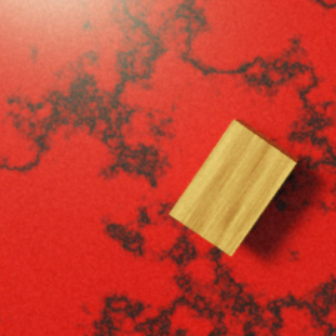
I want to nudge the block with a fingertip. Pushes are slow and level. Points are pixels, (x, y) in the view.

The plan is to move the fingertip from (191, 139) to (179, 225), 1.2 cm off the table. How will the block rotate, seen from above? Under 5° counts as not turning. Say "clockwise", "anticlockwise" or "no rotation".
anticlockwise
